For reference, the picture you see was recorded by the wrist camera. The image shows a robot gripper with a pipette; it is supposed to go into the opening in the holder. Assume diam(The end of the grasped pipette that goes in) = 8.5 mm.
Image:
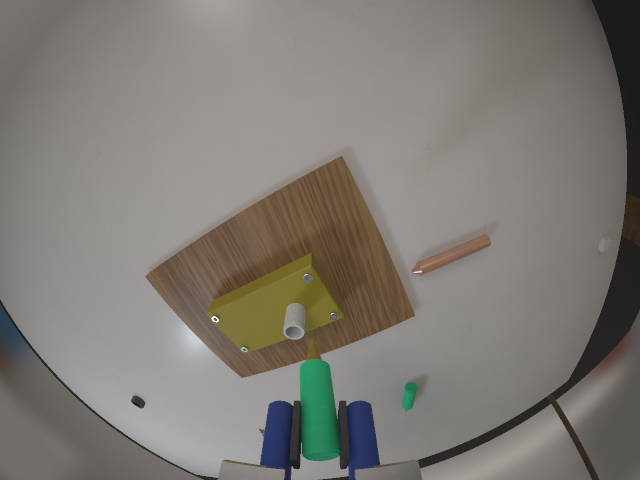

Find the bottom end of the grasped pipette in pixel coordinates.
(312, 339)
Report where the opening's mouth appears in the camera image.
(293, 332)
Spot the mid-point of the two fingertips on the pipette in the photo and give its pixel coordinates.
(320, 408)
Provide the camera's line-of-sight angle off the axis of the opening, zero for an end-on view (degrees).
45
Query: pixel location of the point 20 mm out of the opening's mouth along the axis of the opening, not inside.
(291, 360)
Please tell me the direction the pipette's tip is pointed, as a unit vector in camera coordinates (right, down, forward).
[-0.07, -0.40, 0.91]
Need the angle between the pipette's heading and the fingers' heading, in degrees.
4
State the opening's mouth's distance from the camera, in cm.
13.9 cm
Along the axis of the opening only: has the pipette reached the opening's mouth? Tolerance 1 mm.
No
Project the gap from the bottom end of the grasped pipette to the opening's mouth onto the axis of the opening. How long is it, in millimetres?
12 mm
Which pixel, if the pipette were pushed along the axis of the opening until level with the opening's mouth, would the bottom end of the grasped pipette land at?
(312, 323)
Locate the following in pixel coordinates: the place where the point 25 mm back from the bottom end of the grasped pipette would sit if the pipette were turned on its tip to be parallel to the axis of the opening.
(312, 381)
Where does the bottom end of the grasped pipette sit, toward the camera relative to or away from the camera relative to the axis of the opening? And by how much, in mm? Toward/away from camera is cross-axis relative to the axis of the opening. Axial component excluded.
7 mm toward
